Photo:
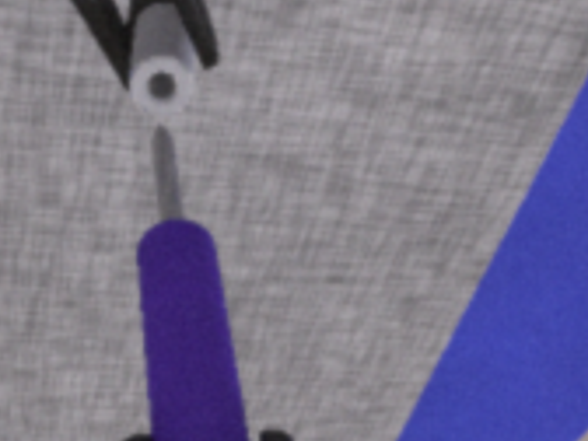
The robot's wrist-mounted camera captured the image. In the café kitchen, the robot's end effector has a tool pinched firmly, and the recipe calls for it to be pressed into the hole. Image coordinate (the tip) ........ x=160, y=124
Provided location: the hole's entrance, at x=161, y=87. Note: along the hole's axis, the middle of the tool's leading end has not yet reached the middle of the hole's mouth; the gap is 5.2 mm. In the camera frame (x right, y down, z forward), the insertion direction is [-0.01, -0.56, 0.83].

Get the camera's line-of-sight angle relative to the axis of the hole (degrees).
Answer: 23 degrees
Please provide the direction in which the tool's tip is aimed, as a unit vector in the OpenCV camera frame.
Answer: [-0.10, -0.60, 0.80]
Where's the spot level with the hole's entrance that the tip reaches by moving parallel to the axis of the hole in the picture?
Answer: x=161, y=109
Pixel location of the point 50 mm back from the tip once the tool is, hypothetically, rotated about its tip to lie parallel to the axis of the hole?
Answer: x=149, y=319
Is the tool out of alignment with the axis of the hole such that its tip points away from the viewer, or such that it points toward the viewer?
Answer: toward
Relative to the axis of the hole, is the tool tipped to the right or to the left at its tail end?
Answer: right
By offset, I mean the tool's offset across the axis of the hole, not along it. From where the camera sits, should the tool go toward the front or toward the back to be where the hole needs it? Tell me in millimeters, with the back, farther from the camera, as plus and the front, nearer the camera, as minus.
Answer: -4 mm
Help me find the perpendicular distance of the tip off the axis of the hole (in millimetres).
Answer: 4 mm
